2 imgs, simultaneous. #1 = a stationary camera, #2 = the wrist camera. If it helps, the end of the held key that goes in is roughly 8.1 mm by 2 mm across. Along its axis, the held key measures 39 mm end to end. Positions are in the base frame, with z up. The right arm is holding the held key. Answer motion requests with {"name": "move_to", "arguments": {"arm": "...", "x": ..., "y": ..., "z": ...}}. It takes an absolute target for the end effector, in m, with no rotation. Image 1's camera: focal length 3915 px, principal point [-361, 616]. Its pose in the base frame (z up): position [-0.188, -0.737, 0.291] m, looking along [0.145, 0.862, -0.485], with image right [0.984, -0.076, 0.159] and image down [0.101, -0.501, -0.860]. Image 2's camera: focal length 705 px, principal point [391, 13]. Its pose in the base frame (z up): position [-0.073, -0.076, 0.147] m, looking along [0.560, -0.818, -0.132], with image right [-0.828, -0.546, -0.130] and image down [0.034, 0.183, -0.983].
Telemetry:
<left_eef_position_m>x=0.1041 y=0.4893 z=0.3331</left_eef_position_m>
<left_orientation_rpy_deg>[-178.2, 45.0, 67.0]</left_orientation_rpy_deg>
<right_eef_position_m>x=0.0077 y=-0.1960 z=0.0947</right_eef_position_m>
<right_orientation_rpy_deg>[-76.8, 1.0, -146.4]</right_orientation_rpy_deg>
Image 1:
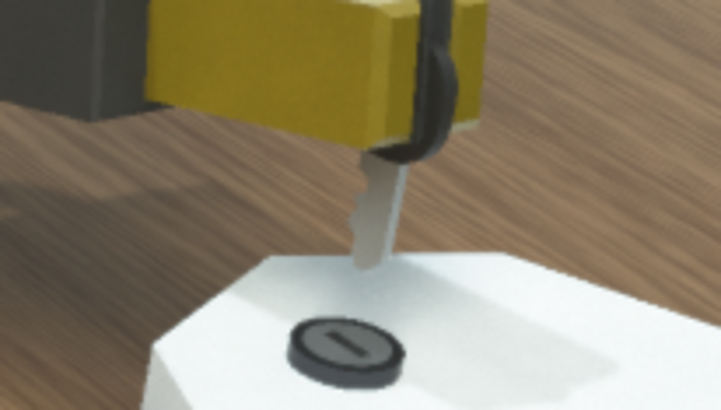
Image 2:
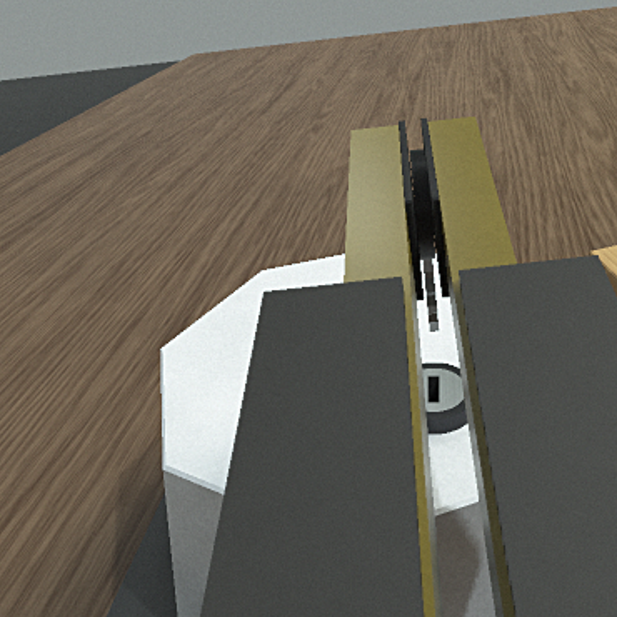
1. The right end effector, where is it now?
x=0.0077 y=-0.1960 z=0.0947
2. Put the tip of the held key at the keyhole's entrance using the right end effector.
{"name": "move_to", "arguments": {"arm": "right", "x": 0.0090, "y": -0.1947, "z": 0.0809}}
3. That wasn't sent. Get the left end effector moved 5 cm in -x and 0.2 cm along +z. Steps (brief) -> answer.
Now at x=0.1041 y=0.4893 z=0.3331
Move by x=-0.0500 y=0.0000 z=0.0020
x: 0.1041 - 0.0500 = 0.0541
y: 0.4893 + 0.0000 = 0.4893
z: 0.3331 + 0.0020 = 0.3351
=> {"name": "move_to", "arguments": {"arm": "left", "x": 0.0541, "y": 0.4893, "z": 0.3351}}
